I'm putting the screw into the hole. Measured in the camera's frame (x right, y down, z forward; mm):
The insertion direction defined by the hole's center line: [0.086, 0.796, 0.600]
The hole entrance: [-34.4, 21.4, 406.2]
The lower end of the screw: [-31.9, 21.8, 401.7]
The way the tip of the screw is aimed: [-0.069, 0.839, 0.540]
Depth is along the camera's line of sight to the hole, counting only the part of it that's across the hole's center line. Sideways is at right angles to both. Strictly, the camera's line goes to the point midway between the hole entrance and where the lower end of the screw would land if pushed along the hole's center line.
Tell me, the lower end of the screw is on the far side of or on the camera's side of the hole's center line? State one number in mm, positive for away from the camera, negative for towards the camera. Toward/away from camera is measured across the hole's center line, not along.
-4

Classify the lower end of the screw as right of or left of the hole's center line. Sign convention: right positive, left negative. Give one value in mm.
2

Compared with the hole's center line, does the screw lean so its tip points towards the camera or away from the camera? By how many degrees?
Towards, 2.7°

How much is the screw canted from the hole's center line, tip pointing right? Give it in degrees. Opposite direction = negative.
-9.5
